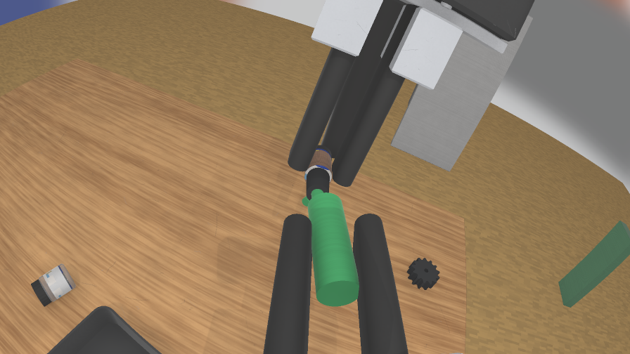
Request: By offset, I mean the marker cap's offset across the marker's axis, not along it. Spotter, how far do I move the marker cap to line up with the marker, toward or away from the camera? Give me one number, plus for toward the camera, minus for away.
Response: -3.7 mm
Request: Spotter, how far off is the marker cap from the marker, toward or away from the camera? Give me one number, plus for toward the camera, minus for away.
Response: +3.7 mm
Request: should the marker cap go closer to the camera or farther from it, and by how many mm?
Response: farther from the camera, 3.7 mm
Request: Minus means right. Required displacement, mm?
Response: 3.6 mm
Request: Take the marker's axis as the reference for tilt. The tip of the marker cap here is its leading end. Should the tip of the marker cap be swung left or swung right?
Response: It should be swung right.
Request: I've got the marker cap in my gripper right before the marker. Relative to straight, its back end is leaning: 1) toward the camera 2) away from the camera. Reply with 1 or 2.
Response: 2
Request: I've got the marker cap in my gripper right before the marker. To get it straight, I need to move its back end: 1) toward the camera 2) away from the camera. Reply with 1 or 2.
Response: 1
